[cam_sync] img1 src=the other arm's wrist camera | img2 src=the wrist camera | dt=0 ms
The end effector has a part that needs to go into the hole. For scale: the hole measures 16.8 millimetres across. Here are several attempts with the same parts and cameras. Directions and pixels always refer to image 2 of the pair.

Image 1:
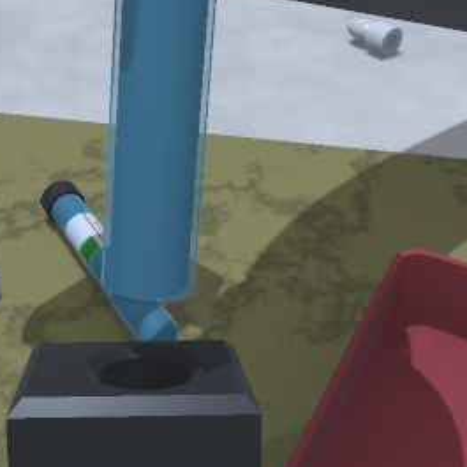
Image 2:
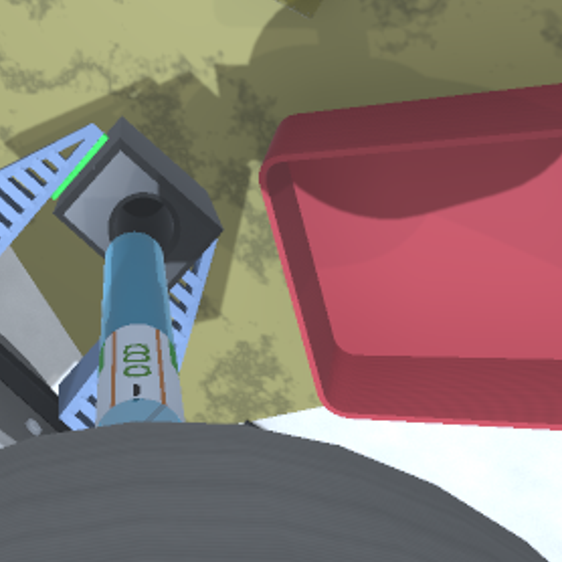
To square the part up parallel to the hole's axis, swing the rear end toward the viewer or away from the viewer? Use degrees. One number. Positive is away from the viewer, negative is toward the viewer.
-6

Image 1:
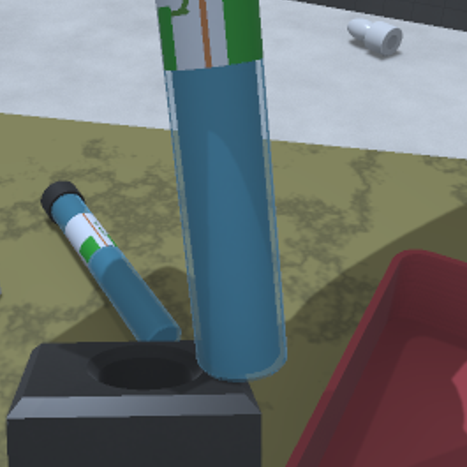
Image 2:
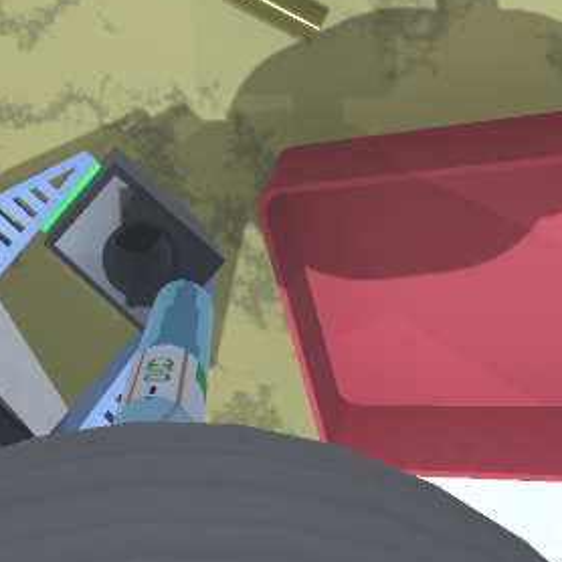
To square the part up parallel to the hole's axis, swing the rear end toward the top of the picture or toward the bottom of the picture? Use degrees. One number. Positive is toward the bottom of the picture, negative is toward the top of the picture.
0

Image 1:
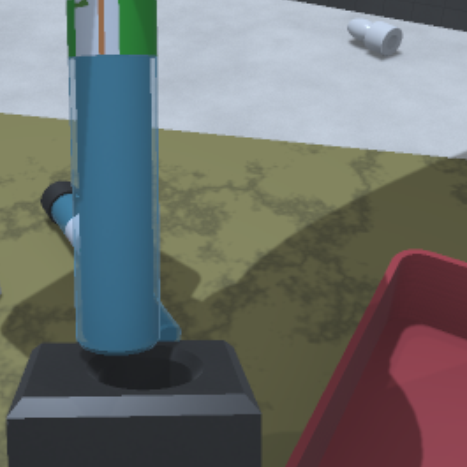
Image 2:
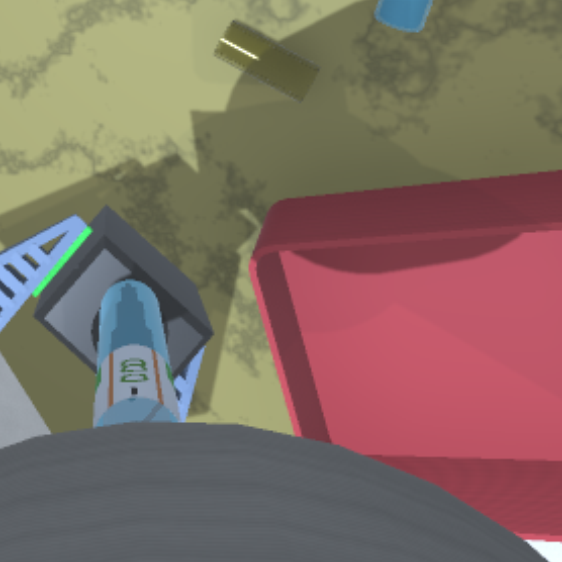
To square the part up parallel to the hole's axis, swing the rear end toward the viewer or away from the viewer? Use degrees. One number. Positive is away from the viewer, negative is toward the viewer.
0

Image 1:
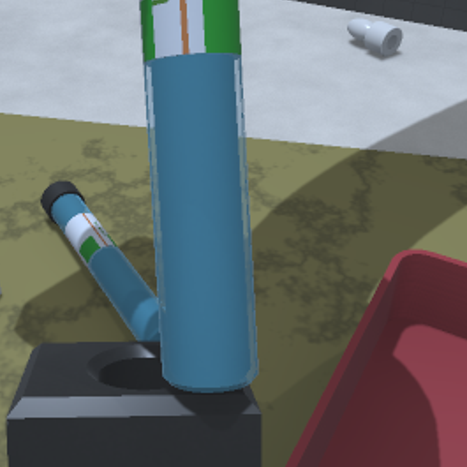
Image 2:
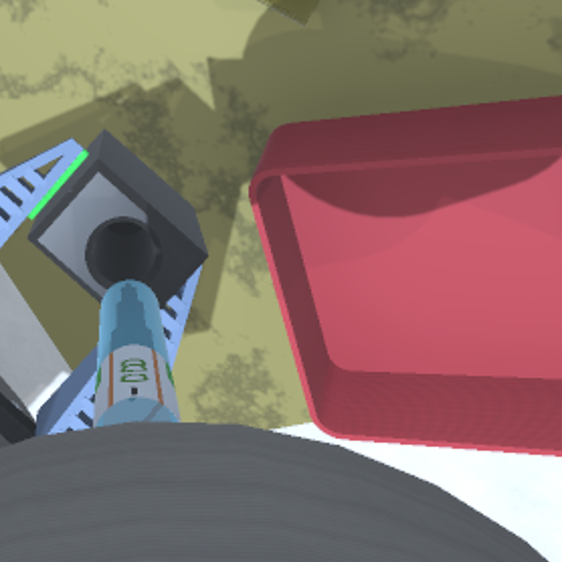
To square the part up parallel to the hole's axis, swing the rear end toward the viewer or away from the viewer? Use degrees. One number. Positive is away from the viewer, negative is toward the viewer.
5

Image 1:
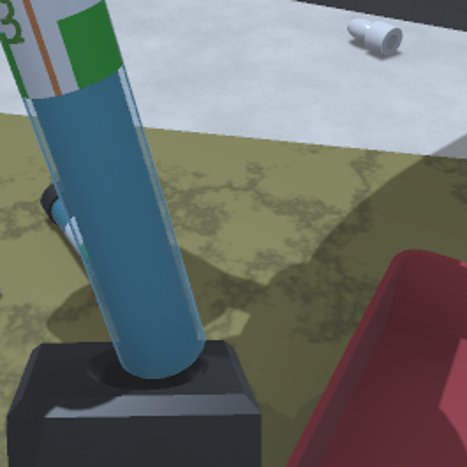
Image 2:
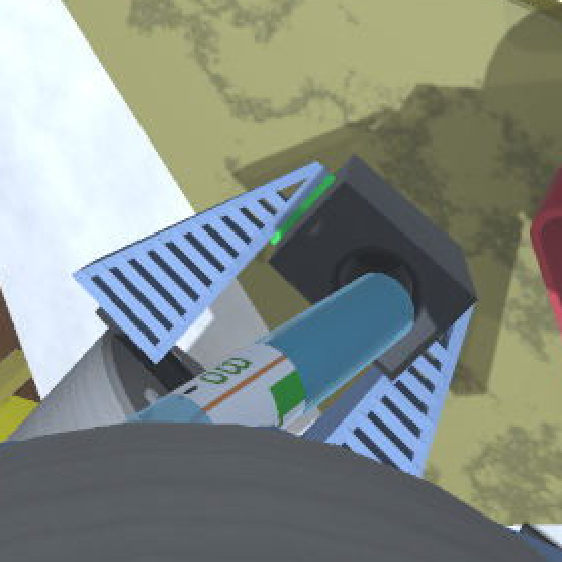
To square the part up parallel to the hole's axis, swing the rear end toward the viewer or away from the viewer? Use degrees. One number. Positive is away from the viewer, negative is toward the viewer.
-5

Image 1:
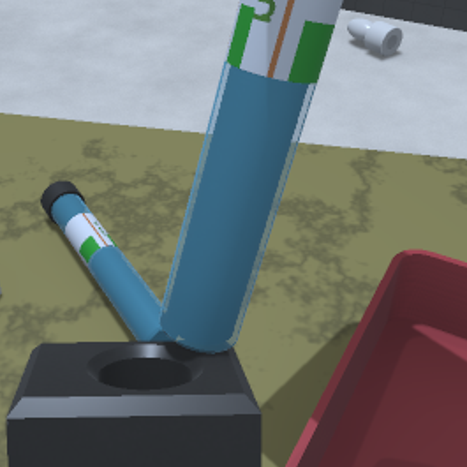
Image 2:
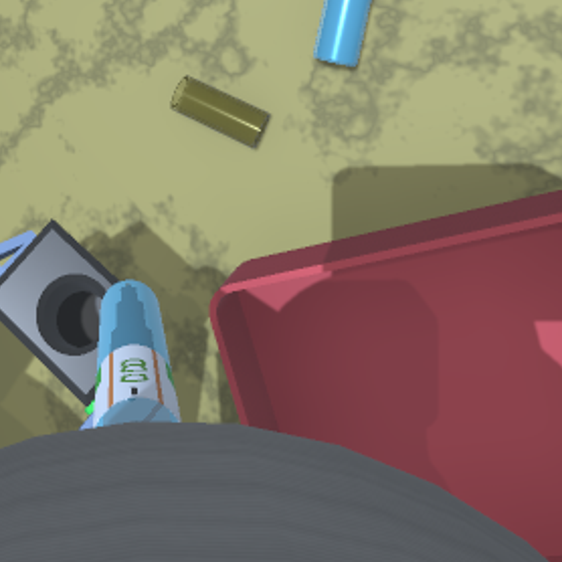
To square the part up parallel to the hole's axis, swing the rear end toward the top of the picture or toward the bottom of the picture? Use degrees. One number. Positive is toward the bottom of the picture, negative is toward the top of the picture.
-18
